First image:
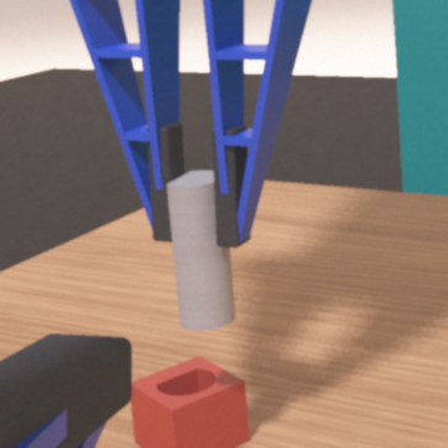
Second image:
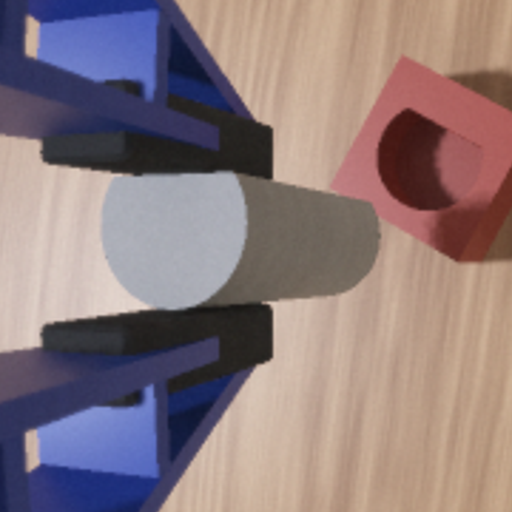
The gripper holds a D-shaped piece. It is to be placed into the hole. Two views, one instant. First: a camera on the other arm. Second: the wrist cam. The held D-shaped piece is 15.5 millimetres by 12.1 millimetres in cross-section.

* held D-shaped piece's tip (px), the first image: (206, 318)
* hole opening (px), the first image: (186, 381)
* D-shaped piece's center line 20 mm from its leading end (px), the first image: (200, 246)
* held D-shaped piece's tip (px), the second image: (323, 236)
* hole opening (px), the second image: (429, 156)
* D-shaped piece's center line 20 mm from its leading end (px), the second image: (257, 230)
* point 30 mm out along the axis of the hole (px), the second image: (366, 127)
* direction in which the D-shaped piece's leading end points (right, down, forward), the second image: [0.23, 0.02, 0.97]
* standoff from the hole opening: 23.1 mm
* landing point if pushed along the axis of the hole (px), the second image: (377, 241)
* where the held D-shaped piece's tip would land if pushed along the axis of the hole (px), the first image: (214, 400)
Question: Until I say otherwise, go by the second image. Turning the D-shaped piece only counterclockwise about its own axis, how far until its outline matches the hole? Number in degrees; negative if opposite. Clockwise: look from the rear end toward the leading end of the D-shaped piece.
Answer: -29
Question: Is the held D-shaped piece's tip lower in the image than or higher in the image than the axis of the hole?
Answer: lower
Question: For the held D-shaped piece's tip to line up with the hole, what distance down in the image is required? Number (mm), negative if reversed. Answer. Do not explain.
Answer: -14.4
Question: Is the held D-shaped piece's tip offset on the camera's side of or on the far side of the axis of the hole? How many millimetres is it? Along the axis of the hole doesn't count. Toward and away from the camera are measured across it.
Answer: 4.5 mm to the far side
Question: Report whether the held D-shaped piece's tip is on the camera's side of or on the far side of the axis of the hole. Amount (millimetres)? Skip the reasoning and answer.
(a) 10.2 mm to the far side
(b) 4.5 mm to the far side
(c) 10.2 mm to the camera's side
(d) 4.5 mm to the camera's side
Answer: b
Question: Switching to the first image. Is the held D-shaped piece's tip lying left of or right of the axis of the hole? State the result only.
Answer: right
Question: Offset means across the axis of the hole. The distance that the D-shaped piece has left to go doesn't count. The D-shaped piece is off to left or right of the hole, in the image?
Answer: Right
